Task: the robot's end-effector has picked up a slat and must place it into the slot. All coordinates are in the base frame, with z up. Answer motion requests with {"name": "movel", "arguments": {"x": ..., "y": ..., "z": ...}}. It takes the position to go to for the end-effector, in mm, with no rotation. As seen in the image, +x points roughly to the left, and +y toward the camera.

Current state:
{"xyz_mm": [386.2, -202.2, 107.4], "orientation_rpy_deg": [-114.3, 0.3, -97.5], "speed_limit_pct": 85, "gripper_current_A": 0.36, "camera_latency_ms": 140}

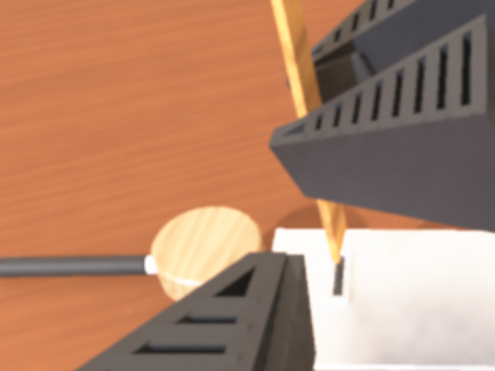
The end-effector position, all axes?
[386.2, -202.2, 107.4]
